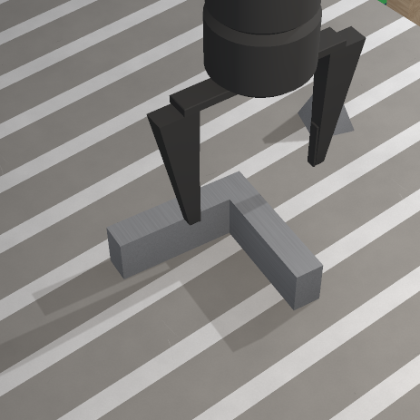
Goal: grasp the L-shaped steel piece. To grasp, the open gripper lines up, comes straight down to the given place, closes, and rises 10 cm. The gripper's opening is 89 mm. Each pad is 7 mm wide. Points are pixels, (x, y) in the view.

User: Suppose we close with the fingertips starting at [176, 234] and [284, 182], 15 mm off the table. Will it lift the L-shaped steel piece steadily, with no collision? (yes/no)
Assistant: no
